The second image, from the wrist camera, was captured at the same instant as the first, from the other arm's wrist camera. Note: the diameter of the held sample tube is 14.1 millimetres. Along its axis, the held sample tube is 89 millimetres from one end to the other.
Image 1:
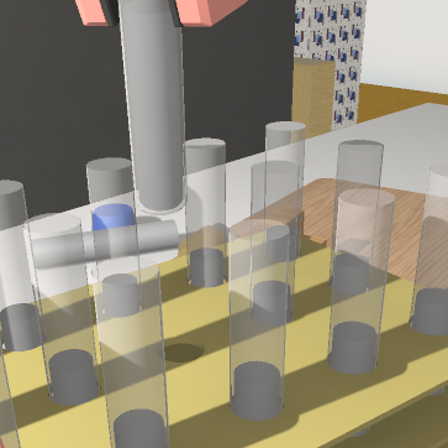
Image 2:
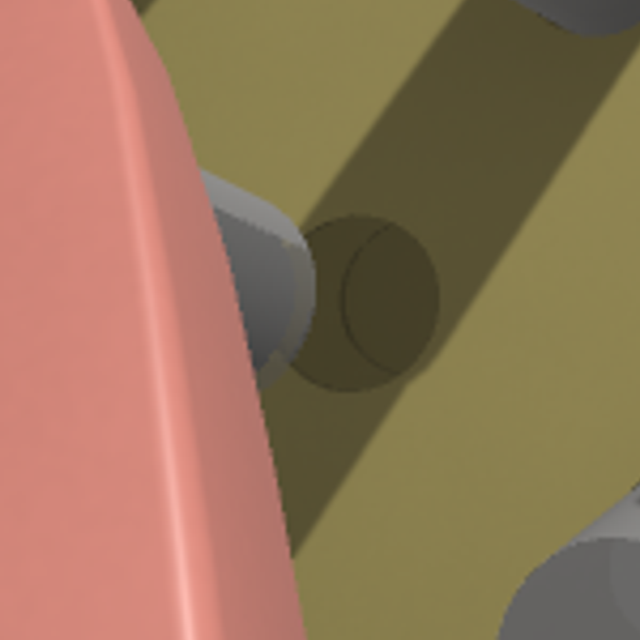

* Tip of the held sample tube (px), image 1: (161, 203)
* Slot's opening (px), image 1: (180, 349)
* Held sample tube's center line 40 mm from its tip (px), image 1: (152, 51)
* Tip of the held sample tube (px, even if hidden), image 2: (214, 303)
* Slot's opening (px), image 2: (354, 303)
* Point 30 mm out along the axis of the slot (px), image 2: (242, 315)
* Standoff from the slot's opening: 46.0 mm
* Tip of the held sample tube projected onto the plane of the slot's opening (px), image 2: (392, 287)
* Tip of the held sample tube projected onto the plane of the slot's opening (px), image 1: (169, 350)
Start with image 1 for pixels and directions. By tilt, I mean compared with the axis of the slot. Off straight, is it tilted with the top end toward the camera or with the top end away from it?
Top toward
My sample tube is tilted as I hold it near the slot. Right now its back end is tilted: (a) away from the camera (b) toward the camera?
b
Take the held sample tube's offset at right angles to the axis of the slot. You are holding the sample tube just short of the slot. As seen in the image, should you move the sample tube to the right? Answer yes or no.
Yes
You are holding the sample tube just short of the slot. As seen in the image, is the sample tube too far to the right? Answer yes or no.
No
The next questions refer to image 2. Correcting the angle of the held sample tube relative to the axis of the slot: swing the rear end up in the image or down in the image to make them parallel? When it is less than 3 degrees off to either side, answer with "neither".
Down
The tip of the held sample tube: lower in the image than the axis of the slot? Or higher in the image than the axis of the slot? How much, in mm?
Higher, 1.3 mm
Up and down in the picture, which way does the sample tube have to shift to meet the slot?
Down
